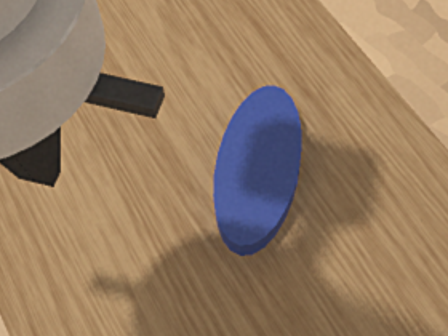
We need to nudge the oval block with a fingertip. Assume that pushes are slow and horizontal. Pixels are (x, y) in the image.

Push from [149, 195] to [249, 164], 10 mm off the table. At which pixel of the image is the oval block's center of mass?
[258, 166]

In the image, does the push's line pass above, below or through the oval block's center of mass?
Through it

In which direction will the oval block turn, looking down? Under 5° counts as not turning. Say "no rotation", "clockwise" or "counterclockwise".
no rotation
